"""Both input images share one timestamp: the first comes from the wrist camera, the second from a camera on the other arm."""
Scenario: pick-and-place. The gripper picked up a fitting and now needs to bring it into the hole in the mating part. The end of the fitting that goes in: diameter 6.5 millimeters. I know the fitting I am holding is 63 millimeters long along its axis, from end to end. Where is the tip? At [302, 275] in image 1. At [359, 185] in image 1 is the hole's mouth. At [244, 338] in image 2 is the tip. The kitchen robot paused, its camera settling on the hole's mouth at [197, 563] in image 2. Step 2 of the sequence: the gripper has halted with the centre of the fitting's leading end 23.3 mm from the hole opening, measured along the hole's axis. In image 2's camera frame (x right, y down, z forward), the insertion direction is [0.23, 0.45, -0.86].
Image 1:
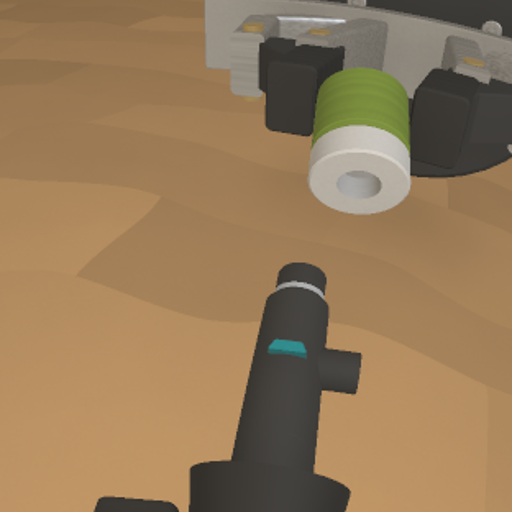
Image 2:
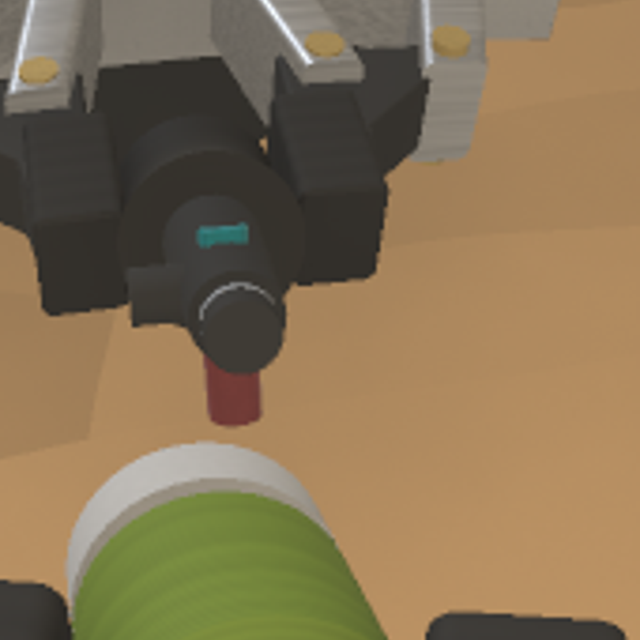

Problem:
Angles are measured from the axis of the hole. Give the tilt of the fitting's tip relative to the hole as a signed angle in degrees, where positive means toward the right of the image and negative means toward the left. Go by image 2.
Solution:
-4°
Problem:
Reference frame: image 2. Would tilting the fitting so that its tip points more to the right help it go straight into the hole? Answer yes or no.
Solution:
yes
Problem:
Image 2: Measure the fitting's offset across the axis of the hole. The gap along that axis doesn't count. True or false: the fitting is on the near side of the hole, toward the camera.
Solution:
True
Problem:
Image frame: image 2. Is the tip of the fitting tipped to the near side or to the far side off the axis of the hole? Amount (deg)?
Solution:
far side, 1°
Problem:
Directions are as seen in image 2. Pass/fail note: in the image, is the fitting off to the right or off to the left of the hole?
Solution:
Off to the right
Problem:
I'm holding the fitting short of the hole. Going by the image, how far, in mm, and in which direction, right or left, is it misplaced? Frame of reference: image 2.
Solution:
9.2 mm, right
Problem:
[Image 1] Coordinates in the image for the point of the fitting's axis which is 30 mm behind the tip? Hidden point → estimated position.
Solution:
[267, 496]
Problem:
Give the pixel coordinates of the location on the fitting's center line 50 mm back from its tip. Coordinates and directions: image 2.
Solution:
[196, 194]
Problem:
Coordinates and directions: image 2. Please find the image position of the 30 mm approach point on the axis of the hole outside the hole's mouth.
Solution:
[150, 405]
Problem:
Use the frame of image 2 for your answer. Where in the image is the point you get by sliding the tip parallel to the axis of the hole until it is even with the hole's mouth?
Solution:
[306, 445]
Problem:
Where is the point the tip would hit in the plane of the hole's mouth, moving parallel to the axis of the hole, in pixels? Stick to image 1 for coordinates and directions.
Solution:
[315, 152]
